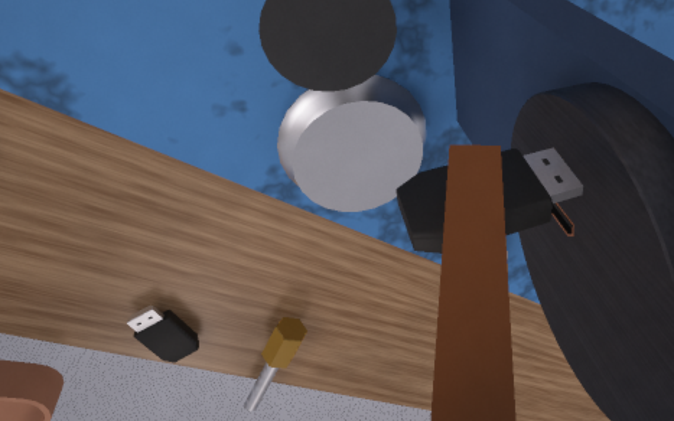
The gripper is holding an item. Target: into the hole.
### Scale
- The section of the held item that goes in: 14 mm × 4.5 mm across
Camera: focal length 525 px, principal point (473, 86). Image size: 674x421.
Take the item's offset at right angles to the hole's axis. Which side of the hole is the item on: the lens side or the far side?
the lens side

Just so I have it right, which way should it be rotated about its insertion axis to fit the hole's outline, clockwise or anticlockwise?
Anticlockwise

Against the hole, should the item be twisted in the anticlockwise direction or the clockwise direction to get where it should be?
anticlockwise

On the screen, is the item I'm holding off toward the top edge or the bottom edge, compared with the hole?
top

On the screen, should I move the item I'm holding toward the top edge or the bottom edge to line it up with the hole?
bottom

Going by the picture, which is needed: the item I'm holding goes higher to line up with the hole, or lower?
lower
